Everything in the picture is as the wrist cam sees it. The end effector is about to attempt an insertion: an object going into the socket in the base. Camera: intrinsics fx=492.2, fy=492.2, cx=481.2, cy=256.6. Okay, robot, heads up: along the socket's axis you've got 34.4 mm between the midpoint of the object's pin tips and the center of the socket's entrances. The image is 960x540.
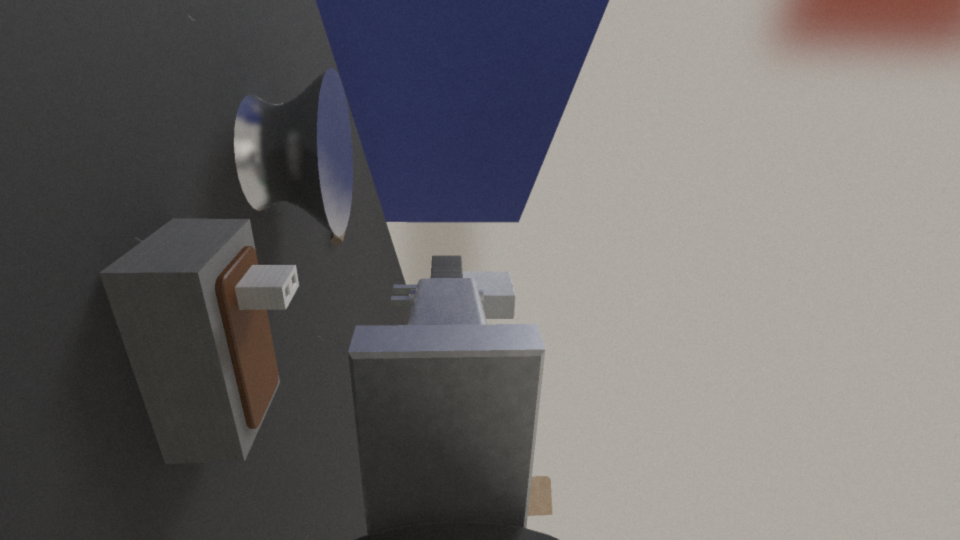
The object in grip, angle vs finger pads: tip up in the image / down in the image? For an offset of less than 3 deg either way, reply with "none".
none

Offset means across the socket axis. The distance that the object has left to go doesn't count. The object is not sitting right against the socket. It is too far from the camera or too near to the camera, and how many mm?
Too near to the camera, by 2 mm.

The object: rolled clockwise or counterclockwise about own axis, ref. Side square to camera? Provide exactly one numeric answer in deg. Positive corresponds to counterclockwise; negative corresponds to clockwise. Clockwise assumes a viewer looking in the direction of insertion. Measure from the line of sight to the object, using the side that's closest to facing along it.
30.1
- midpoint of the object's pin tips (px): [392, 295]
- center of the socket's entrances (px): [290, 286]
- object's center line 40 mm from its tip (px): [508, 294]
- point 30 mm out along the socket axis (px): [380, 285]
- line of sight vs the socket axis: 73.2 deg
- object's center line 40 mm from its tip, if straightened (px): [508, 294]
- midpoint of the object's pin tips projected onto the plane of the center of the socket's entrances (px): [289, 296]
